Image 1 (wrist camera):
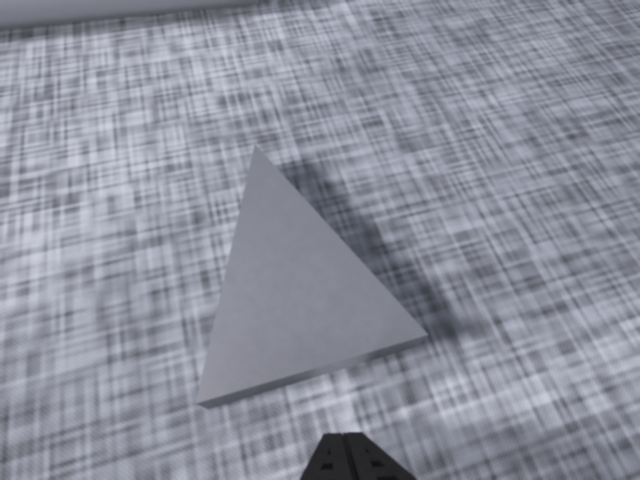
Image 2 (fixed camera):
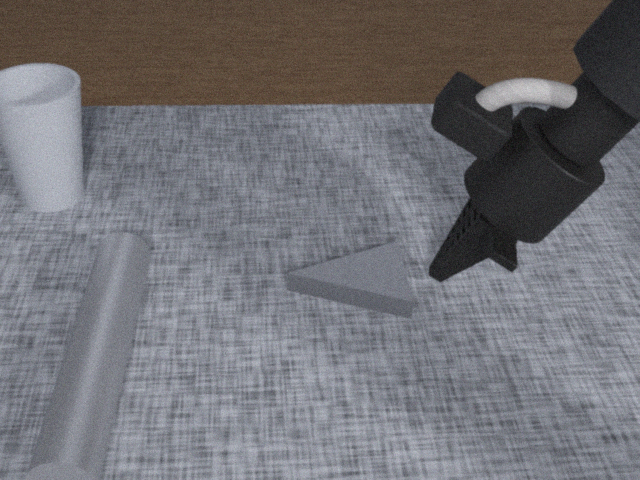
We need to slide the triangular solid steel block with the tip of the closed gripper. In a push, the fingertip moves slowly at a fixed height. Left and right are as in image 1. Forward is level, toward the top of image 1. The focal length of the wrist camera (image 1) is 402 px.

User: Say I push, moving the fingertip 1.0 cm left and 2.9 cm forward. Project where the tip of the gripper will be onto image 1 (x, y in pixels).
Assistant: [307, 339]

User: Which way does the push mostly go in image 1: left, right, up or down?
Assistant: up

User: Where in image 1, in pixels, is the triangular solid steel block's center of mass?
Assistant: [293, 287]

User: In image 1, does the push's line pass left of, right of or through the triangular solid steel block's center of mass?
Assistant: Through it

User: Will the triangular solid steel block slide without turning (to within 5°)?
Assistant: Yes

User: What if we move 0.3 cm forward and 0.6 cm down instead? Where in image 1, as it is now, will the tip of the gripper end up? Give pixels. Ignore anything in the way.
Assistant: [340, 440]
